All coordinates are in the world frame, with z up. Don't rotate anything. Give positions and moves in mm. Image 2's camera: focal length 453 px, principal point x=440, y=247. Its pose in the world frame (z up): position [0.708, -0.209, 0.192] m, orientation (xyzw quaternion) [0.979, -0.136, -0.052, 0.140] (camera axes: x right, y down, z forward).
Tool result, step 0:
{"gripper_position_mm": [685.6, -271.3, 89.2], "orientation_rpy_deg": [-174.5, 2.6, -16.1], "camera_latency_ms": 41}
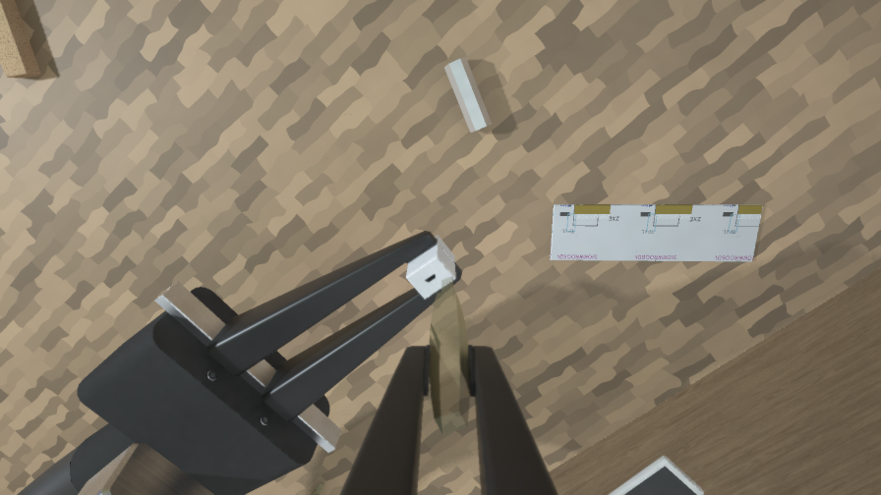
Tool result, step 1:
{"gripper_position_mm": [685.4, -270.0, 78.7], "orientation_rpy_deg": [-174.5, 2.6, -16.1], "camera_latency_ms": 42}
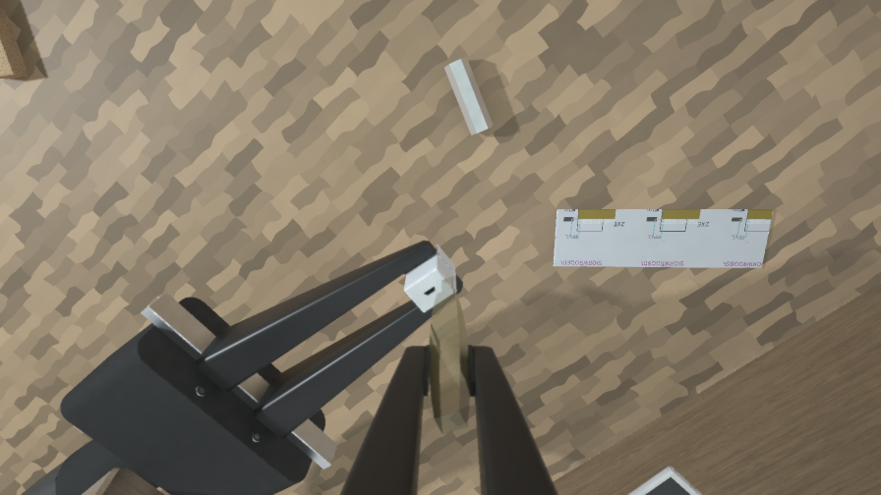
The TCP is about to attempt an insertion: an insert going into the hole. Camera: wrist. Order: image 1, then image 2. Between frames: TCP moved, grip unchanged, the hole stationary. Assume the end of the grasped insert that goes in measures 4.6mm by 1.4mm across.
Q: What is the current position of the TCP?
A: [685.4, -270.0, 78.7]

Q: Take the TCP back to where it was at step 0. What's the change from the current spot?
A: [0.2, -1.3, 10.5]

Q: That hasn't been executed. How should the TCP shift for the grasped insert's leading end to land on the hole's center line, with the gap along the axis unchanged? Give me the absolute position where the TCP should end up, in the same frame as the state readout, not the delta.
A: [677.6, -273.1, 78.5]
